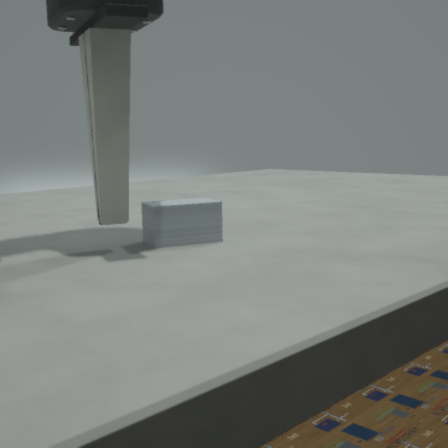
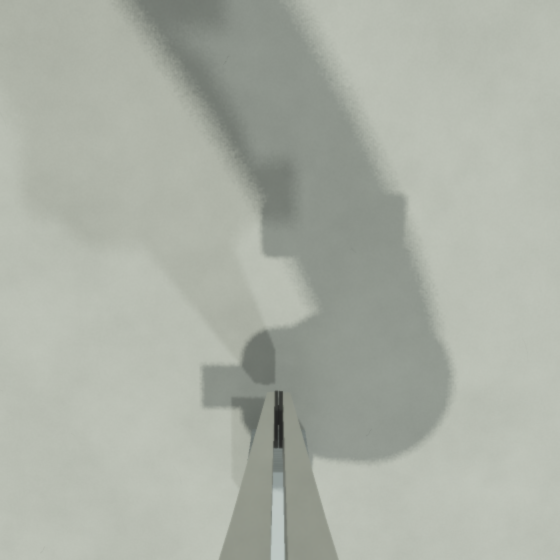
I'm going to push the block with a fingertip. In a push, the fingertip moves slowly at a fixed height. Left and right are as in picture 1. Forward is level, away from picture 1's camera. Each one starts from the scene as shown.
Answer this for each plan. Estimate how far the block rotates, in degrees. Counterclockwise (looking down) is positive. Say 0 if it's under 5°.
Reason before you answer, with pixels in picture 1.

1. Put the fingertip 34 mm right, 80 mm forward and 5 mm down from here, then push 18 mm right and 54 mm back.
Center of mass: [181, 221]
Path: [177, 212] to [197, 222]
Looking along the push, its line passes 12 mm left of the center of mass.
Pushing on the left turns it clockwise.
Answer: -16

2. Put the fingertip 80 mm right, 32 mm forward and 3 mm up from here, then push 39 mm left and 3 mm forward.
Center of mass: [181, 221]
Path: [239, 209] to [182, 210]
Looking along the push, its line passes 17 mm right of the center of mass.
Pushing on the right turns it counterclockwise.
Answer: 28

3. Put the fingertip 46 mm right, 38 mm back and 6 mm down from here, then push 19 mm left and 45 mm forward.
Center of mass: [181, 221]
Path: [182, 241] to [157, 229]
Looking along the push, its line passes 18 mm left of the center of mass.
Pushing on the left turns it clockwise.
Answer: -26

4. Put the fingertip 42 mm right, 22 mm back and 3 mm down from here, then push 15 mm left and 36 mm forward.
Center of mass: [181, 221]
Path: [177, 232] to [158, 224]
Looking along the push, its line passes 15 mm left of the center of mass.
Pushing on the left turns it clockwise.
Answer: -35

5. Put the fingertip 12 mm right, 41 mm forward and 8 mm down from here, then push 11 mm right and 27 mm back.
Center of mass: [181, 221]
Path: [142, 225] to [153, 231]
Looking along the push, its line passes 18 mm right of the center of mass.
Pushing on the right turns it counterclockwise.
Answer: 27

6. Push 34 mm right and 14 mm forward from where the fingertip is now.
Center of mass: [181, 221]
Path: [113, 223] to [169, 219]
The line of the push goes through the center of mass.
That leaves almost no lever to turn it.
Answer: 0

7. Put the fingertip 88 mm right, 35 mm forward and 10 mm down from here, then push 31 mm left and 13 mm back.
Center of mass: [181, 221]
Path: [250, 227] to [204, 231]
Looking along the push, its line passes 2 mm left of the center of mass.
That leaves almost no lever to turn it.
Answer: 0

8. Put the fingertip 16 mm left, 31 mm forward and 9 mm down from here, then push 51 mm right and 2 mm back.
Center of mass: [181, 221]
Path: [98, 230] to [173, 229]
Looking along the push, its line passes 12 mm left of the center of mass.
The fingertip meets that side 65° from head-on, so it slides along it, and the force ends up near the center of mass.
Answer: 0
